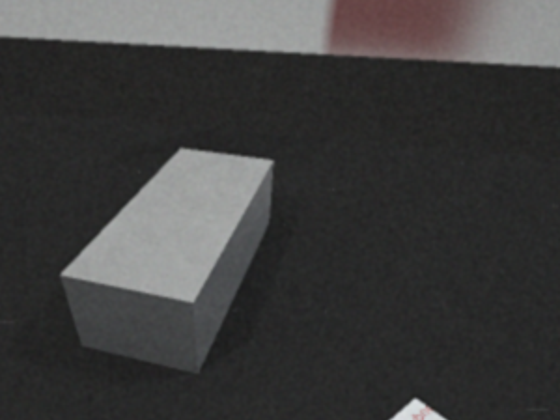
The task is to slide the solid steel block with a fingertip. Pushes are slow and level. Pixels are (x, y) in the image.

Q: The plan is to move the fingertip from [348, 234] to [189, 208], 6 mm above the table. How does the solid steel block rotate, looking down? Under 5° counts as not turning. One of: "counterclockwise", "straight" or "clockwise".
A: counterclockwise
